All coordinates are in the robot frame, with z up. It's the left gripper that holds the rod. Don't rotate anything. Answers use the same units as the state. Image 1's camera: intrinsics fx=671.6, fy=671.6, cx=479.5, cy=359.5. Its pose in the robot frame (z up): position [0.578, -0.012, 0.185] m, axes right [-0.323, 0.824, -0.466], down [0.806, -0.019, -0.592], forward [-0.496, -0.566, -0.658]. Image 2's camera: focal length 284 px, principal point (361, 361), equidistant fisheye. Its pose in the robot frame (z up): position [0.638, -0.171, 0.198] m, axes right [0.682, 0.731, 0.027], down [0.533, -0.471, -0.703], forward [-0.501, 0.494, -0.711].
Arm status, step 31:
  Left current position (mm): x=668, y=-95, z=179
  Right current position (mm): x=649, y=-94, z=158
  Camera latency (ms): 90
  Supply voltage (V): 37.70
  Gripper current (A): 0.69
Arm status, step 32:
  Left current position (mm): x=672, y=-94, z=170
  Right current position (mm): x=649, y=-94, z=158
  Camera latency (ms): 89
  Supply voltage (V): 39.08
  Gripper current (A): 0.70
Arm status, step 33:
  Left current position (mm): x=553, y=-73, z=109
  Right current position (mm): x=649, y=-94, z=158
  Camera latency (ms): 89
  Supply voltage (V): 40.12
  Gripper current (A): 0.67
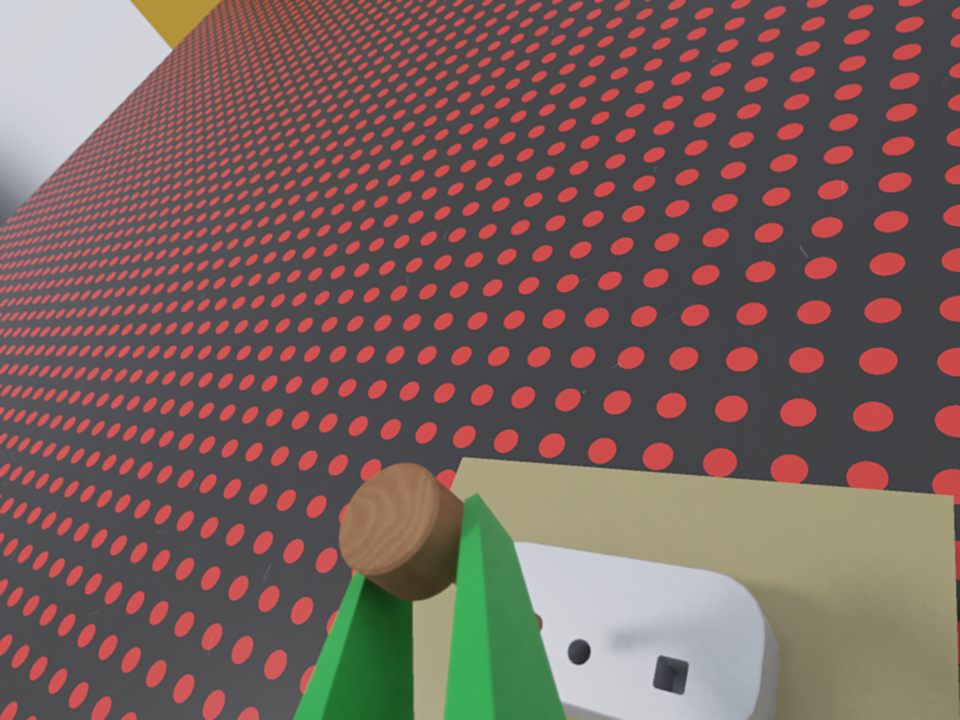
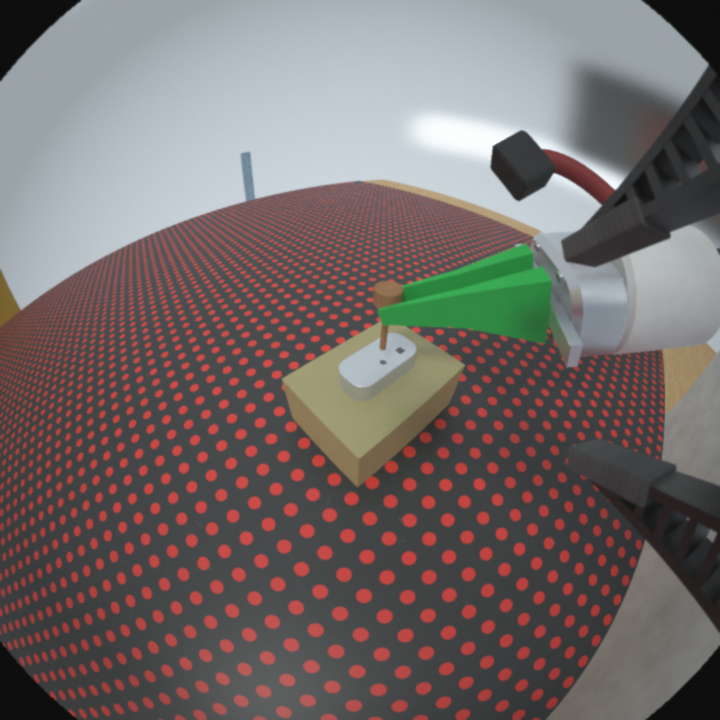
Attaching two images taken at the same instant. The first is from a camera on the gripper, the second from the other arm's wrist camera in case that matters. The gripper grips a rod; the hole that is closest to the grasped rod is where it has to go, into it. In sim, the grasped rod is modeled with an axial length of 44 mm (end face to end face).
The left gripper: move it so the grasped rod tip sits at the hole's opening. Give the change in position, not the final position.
x=0, y=3, z=-14
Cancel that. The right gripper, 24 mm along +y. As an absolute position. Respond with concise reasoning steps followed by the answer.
Now at x=649, y=-94, z=158
Move by x=0, y=24, z=0
x: 649 + 0 = 649
y: -94 + 24 = -70
z: 158 + 0 = 158
Answer: x=649, y=-70, z=158
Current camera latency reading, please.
89 ms
